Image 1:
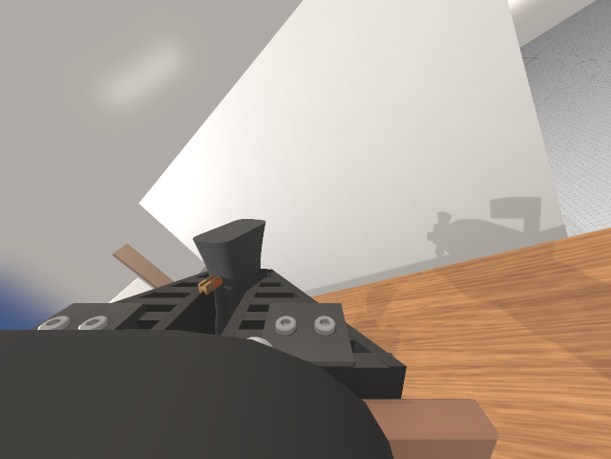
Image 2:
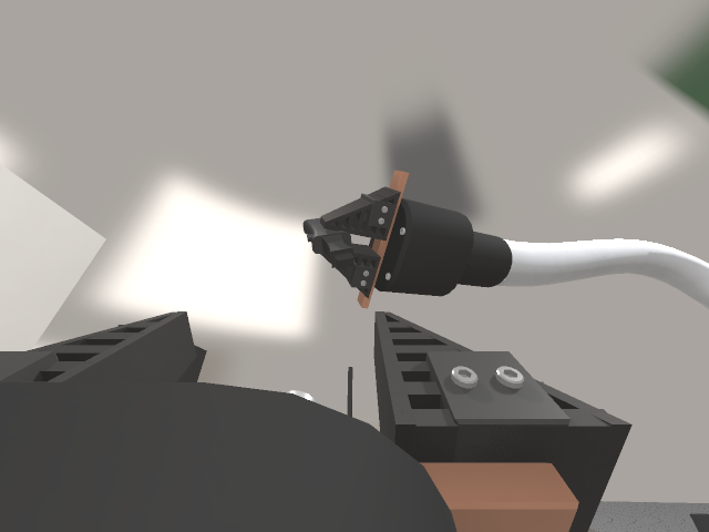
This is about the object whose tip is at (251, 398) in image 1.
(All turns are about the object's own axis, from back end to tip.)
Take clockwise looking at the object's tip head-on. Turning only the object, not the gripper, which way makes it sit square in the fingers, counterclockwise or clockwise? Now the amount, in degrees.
Clockwise, 18°

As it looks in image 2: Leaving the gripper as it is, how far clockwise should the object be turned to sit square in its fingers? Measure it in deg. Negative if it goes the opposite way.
+18

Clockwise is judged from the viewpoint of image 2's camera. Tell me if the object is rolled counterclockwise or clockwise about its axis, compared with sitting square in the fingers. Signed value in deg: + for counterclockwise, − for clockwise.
+18

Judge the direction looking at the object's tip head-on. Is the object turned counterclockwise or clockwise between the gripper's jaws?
Counterclockwise
